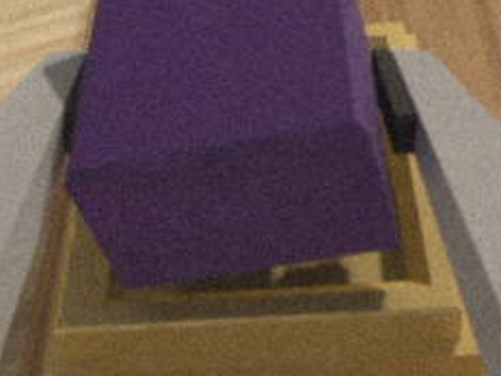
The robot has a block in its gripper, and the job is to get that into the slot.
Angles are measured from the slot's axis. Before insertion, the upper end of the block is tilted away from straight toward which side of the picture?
Left
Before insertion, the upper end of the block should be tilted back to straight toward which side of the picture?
Right
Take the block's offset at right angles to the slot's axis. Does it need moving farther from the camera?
Yes.
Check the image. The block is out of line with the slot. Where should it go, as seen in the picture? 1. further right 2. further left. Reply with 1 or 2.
2
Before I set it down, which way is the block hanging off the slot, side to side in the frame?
Right
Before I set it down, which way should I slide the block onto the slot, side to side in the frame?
Left
